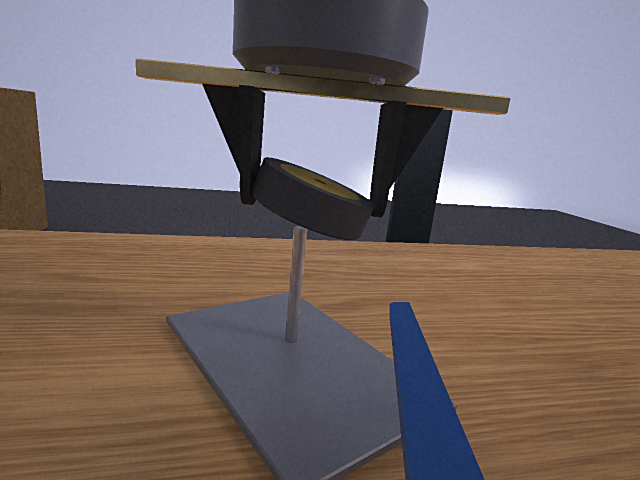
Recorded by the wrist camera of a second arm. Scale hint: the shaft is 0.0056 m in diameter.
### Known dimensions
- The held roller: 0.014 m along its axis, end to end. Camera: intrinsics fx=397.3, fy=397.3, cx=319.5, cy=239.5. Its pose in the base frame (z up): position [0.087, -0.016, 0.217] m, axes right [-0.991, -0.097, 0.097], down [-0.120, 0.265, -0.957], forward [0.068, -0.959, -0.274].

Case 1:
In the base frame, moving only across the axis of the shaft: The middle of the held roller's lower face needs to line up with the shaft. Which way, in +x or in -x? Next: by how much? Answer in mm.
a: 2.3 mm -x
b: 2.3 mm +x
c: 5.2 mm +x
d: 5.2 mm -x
b
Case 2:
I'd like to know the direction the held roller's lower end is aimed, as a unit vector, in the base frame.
[0.30, 0.02, -0.95]
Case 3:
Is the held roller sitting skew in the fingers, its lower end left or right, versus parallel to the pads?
left
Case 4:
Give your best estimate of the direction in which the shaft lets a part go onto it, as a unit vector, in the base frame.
[0.00, 0.00, -1.00]
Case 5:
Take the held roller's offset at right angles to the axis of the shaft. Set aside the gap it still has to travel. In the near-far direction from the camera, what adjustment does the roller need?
Move it farther from the camera.
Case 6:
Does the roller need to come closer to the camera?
No.
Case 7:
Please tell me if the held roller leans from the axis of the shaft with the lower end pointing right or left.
left
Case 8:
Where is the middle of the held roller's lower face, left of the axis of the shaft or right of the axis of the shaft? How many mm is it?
right, 1.9 mm
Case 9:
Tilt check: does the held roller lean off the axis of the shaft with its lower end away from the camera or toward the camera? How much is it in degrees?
away, 1°
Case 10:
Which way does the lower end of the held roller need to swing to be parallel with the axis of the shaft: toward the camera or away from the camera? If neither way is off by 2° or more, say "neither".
neither
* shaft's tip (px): (300, 227)
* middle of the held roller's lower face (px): (306, 213)
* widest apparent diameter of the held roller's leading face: 118 px
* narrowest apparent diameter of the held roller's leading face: 25 px
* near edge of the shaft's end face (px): (300, 229)
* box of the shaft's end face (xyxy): [293, 226, 307, 229]
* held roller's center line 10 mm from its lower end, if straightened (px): (308, 188)
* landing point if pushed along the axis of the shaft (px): (305, 230)
